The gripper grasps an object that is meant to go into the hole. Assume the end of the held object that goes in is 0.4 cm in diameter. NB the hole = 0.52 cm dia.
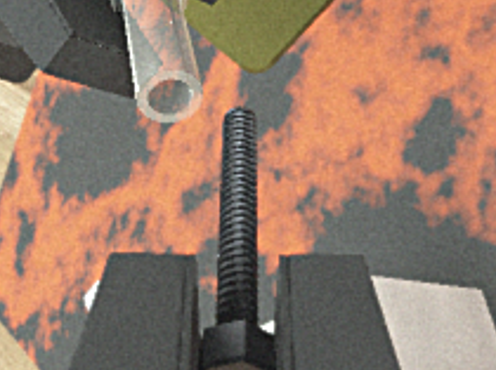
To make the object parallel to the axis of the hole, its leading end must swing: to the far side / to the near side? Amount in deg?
near side, 1 degree

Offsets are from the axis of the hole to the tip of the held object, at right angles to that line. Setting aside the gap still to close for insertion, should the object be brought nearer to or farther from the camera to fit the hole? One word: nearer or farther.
nearer

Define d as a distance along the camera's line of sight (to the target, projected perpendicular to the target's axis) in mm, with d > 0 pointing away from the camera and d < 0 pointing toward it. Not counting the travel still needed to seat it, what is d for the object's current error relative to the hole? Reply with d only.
1.8

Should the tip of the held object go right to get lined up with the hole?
no

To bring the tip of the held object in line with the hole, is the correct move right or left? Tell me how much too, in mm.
left, 7.2 mm

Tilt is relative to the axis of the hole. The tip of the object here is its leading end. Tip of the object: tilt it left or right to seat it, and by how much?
Left by 11°

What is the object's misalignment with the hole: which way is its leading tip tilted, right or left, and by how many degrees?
Right, 11 degrees
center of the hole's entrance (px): (170, 97)
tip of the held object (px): (239, 118)
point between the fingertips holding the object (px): (236, 311)
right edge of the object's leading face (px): (256, 116)
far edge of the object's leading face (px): (242, 130)
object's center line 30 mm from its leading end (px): (236, 345)
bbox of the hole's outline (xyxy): [147, 79, 192, 114]
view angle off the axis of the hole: 39 degrees
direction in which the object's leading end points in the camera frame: [-0.03, -0.70, 0.71]
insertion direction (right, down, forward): [-0.22, -0.68, 0.70]
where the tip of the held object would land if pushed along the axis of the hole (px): (232, 94)
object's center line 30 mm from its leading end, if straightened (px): (304, 338)
